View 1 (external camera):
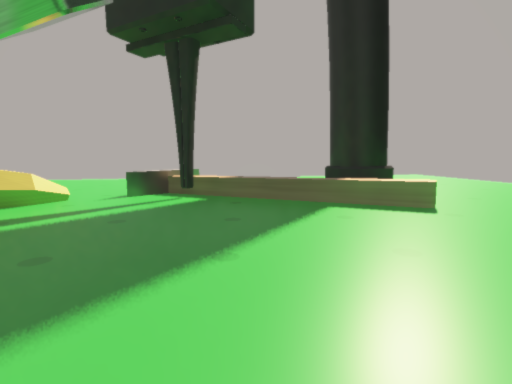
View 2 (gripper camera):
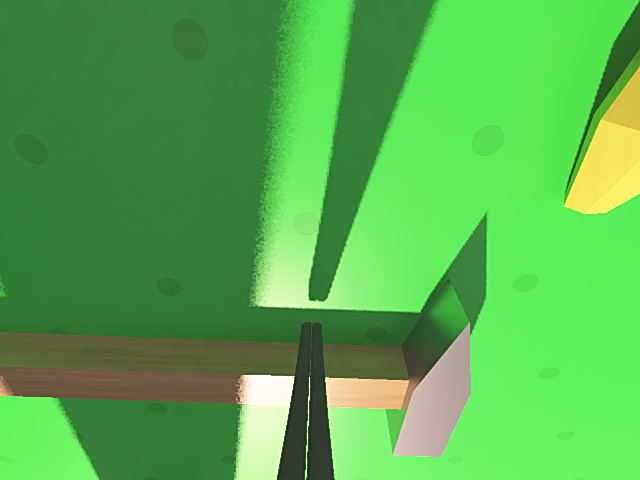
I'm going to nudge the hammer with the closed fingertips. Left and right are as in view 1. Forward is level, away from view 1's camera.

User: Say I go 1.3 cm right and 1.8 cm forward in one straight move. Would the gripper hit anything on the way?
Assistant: Yes
